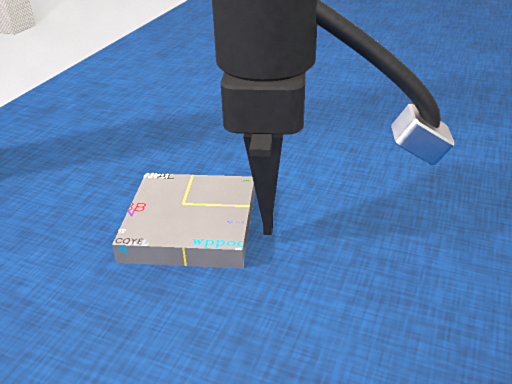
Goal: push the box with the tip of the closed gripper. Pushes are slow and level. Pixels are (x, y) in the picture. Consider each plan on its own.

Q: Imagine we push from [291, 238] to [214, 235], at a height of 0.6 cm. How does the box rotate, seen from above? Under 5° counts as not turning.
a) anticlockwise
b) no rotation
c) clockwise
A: c

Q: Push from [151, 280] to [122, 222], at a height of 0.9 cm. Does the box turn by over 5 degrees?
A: Yes

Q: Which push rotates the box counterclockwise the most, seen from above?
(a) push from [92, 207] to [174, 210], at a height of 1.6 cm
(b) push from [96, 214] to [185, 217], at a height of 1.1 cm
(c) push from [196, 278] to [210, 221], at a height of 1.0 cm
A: (c)

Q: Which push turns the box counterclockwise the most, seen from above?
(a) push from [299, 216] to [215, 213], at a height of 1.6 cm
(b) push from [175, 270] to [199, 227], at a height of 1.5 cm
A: (b)
